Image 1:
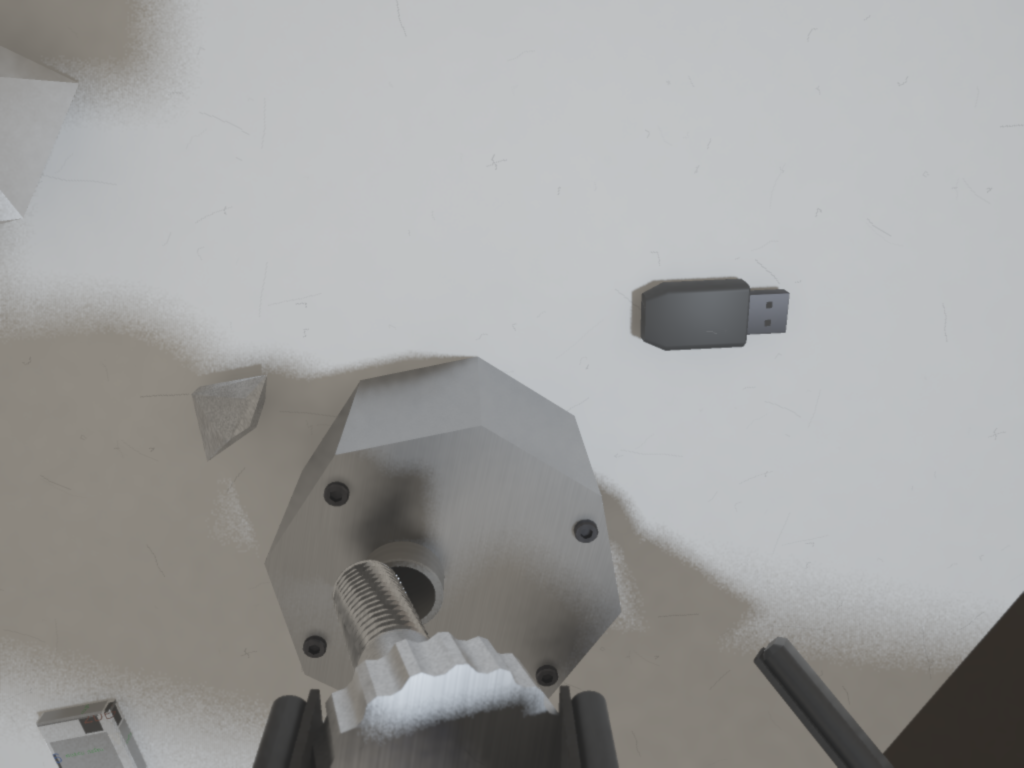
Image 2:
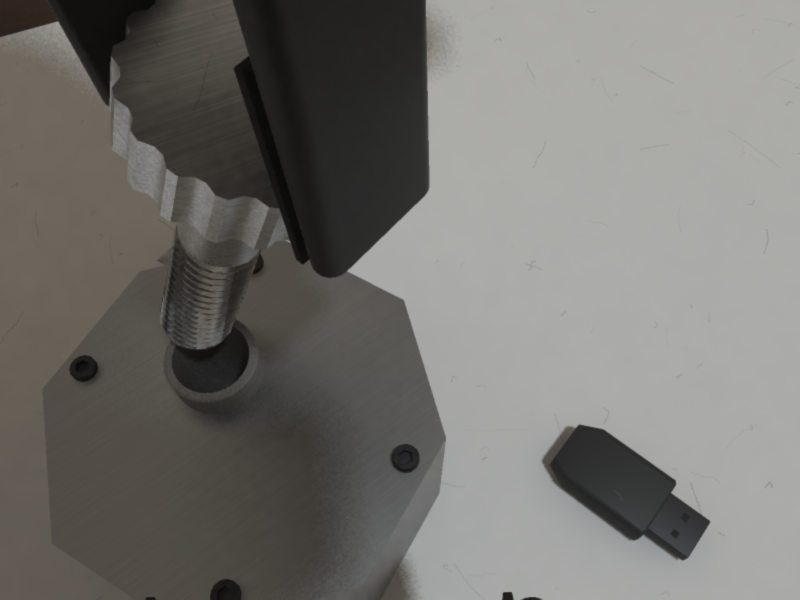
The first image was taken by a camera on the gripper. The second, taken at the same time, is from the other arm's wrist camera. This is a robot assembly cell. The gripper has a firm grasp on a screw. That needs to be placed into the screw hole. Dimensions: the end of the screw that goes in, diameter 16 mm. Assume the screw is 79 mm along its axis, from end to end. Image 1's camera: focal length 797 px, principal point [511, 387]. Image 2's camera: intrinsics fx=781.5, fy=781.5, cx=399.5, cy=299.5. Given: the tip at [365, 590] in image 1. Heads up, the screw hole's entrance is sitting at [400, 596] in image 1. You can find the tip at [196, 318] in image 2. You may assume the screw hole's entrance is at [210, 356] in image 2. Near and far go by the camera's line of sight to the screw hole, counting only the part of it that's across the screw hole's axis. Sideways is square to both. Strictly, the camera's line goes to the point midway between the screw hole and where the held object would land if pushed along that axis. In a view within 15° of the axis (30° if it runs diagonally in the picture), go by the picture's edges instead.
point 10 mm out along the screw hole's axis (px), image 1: [397, 622]
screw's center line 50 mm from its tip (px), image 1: [408, 694]
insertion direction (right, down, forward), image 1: [-0.06, -0.36, 0.93]
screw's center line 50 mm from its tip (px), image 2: [230, 197]
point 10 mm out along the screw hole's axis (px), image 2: [199, 337]
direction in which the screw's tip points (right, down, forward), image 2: [-0.33, 0.42, 0.84]
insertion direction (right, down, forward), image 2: [0.02, 0.46, 0.89]
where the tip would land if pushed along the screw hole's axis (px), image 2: [199, 323]
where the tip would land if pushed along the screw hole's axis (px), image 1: [366, 583]
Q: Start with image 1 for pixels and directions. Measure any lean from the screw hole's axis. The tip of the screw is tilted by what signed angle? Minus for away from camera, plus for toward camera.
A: -16°
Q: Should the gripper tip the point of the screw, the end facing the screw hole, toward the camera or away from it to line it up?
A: Toward the camera
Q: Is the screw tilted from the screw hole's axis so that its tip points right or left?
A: left
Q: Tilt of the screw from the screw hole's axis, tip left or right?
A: left
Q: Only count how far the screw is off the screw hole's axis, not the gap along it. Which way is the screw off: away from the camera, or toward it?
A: toward
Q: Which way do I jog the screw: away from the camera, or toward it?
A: away
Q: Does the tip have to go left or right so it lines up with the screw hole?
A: right
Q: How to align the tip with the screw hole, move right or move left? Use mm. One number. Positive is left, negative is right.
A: -8.4
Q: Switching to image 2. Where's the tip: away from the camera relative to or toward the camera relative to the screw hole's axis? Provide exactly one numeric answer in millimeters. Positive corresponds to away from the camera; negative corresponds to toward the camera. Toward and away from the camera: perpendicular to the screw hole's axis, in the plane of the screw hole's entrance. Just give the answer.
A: 8.6
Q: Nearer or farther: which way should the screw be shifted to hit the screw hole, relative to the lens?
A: Nearer
